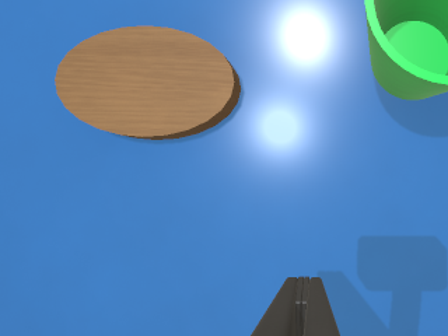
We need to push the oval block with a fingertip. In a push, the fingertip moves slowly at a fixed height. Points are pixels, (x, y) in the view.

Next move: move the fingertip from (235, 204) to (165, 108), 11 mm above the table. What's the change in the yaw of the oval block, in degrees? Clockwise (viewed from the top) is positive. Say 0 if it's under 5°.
0

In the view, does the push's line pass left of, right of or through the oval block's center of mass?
Through it

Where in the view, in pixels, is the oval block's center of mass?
(151, 84)
